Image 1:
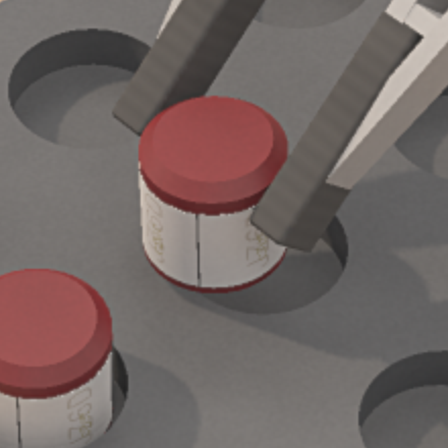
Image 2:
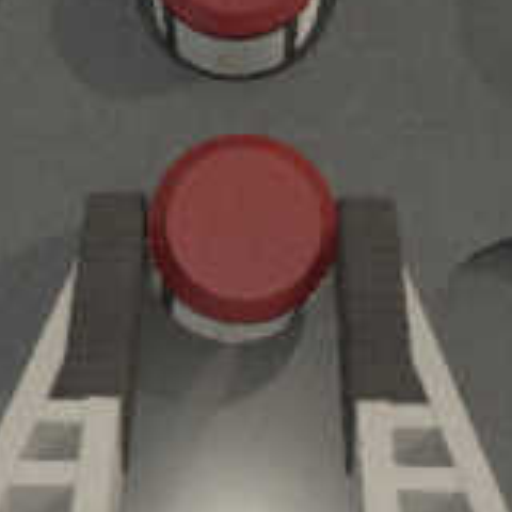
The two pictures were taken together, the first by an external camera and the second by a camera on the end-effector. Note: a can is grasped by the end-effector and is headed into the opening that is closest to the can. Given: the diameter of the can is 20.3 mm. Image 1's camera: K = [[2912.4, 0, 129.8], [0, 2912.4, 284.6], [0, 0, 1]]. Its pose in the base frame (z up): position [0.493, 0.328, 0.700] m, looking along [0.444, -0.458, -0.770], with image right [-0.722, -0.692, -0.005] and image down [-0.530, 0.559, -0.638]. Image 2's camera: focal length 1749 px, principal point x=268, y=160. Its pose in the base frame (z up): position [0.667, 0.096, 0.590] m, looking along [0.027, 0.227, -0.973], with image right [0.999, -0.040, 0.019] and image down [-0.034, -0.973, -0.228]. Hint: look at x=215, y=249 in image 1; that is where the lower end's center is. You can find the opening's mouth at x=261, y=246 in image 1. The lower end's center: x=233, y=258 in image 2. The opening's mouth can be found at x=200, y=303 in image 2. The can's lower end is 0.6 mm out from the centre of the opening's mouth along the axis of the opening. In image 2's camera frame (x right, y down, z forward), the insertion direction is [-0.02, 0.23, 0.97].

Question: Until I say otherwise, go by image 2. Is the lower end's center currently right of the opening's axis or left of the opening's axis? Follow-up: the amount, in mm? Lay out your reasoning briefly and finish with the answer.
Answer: Lower end at x=233, y=258, opening at x=200, y=303
Gap along the axis ≈ 0.6 mm
Pushed straight in, it lands at x=233, y=259
Its miss has a component of 32.8 px right
Scale that way ≈ 8.58 px/mm
Offset = 32.8 / 8.58 = 3.8 mm
Answer: Right, 3.8 mm

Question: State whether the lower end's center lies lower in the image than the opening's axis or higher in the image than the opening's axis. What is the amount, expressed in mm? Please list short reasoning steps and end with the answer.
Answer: Lower end at x=233, y=258, opening at x=200, y=303
Gap along the axis ≈ 0.6 mm
Pushed straight in, it lands at x=233, y=259
Its miss has a component of 44.2 px up in the image
Scale that way ≈ 8.48 px/mm
Offset = 44.2 / 8.48 = 5.2 mm
Answer: Higher, 5.2 mm

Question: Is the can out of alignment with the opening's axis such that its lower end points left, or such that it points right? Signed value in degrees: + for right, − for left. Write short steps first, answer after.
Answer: Lower end at x=233, y=258
20 mm back along its center line: x=243, y=226
If it were straight, that would be at x=233, y=225
The difference has a component of 10.0 px right
At about 9.47 px/mm, that's 10.0 / 9.47 = 1.1 mm
Its back end leans asin(1.1 / 20) = 3° that way, so its lower end points left
Answer: -3
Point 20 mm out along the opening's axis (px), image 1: x=265, y=151
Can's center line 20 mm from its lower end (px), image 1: x=213, y=148
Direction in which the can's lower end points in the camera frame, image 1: [0.04, 0.67, 0.74]
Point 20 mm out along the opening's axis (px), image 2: x=197, y=275
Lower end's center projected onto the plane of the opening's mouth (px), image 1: x=215, y=251
